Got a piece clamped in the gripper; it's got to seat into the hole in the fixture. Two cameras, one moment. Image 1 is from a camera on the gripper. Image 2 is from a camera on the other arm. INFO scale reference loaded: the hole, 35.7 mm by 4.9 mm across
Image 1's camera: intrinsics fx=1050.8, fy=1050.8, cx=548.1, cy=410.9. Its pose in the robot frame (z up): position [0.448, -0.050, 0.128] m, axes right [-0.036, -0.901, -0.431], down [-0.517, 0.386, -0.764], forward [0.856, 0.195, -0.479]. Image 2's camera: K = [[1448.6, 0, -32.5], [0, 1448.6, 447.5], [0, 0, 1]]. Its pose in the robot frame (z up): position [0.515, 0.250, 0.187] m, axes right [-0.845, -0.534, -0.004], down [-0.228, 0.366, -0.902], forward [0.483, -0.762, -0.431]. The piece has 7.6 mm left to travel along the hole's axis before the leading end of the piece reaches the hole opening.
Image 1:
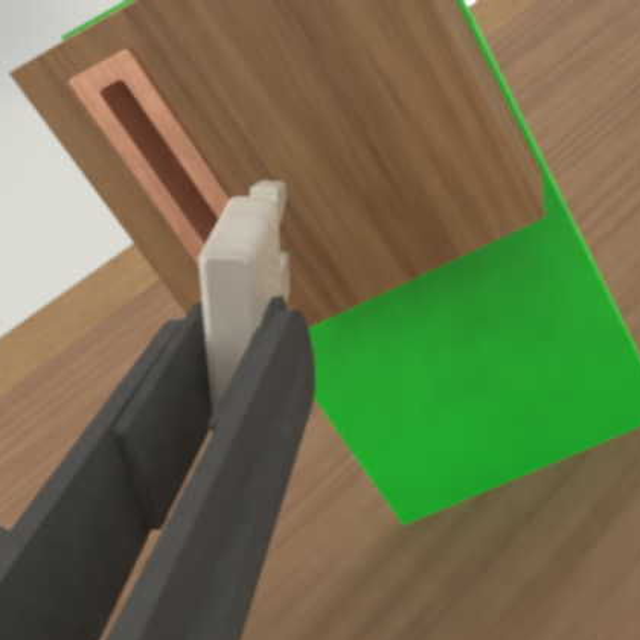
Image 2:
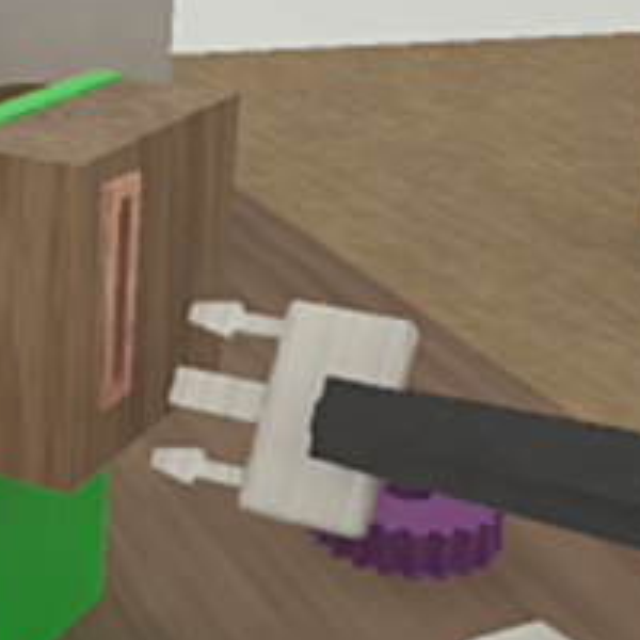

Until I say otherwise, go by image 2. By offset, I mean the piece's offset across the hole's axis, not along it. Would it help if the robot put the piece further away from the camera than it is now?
No

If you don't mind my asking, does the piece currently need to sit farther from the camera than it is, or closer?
closer

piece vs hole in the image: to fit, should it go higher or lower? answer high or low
high

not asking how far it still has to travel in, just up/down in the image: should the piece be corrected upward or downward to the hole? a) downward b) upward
b

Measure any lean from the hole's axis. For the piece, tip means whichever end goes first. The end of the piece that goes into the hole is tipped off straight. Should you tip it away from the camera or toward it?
away

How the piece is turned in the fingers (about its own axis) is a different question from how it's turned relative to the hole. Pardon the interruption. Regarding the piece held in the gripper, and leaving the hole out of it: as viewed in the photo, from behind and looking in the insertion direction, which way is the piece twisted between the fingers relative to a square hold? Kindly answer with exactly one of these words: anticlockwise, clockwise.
clockwise

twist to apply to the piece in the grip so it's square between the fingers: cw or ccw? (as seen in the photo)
ccw

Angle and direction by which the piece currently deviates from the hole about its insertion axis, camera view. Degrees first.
30° clockwise
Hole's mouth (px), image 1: [175, 179]
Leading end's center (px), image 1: [276, 270]
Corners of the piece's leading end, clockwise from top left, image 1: [258, 180], [285, 181], [293, 352], [268, 351]
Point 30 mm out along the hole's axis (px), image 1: [121, 246]
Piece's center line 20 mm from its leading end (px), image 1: [258, 320]
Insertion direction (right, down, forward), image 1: [-0.04, -0.52, 0.86]
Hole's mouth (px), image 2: [121, 294]
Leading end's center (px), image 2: [175, 386]
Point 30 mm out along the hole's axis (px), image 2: [280, 325]
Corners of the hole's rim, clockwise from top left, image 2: [119, 200], [132, 193], [123, 381], [111, 390]
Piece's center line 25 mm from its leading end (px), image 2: [305, 414]
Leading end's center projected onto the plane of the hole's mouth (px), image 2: [139, 377]
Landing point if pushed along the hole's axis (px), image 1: [284, 253]

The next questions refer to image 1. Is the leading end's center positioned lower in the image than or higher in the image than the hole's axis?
Lower

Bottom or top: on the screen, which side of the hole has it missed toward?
bottom

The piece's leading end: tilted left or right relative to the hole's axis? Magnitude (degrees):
Left, 2 deg

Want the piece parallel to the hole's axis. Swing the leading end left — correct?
No

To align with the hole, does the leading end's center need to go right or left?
Left

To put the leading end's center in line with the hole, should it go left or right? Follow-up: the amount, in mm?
Left, 16.7 mm
